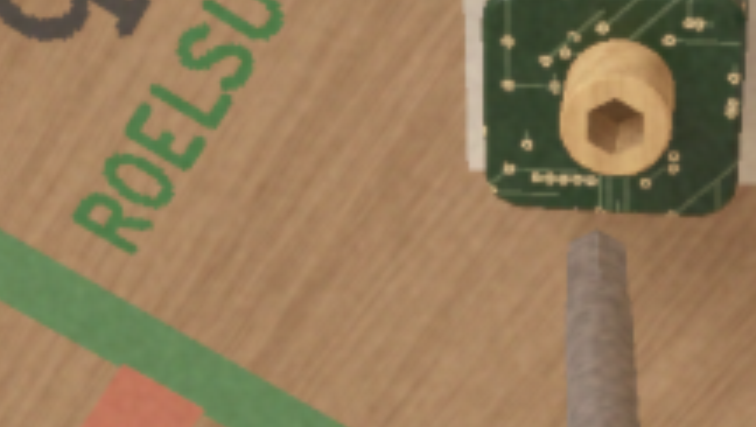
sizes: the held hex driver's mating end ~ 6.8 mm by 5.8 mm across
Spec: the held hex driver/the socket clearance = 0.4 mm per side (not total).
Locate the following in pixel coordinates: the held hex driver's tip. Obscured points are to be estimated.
x=595, y=255
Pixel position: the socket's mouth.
x=615, y=127
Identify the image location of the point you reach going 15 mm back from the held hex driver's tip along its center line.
x=599, y=336
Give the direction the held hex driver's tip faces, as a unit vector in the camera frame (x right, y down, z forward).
[-0.03, -0.65, 0.76]
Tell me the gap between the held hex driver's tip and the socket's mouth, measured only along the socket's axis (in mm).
33 mm
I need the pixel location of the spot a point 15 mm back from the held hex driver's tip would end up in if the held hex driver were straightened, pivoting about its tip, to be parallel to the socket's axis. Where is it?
x=585, y=335
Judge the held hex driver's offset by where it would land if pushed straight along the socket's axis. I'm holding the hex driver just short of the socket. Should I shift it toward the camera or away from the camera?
I should shift it away from the camera.
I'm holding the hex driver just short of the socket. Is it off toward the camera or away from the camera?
It's off toward the camera.
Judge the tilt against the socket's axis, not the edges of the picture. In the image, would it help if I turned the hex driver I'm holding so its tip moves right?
Yes
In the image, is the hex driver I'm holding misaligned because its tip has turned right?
No
